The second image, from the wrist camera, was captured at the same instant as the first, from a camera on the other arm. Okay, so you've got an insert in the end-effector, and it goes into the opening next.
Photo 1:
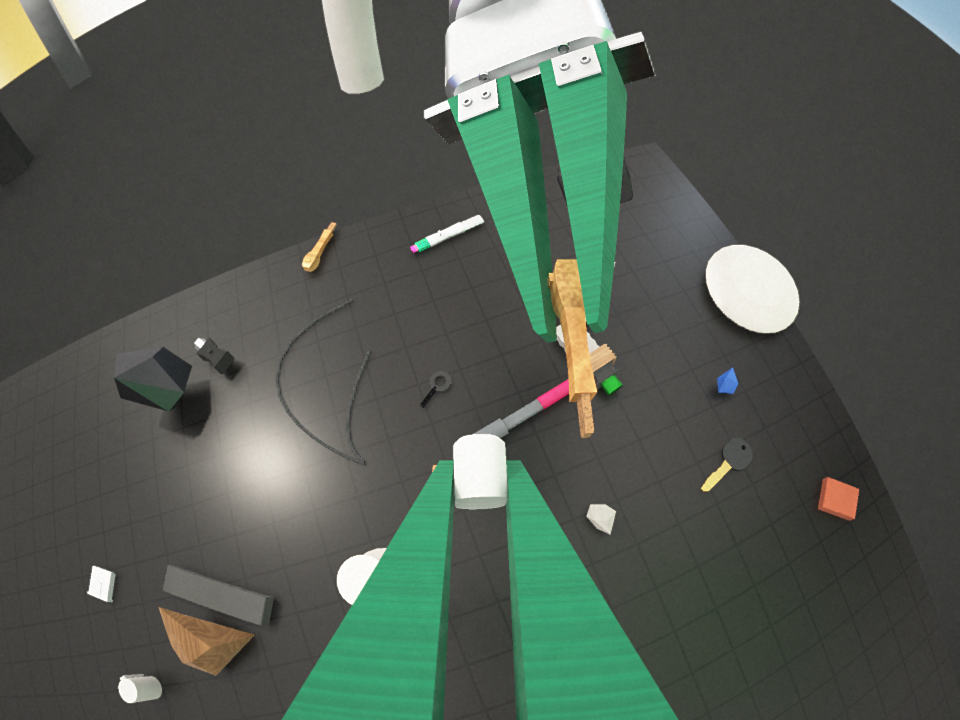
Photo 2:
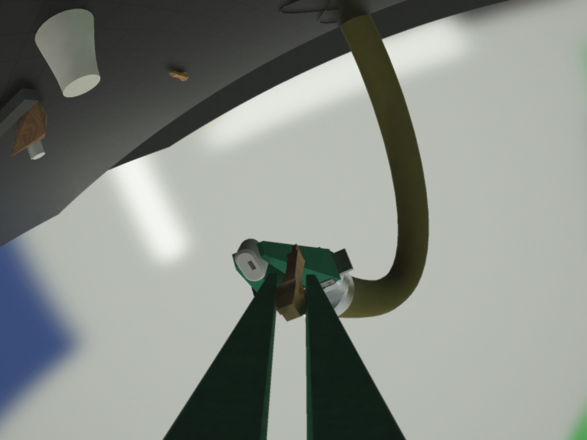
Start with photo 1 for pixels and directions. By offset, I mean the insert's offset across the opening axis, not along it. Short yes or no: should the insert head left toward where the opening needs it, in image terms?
Yes
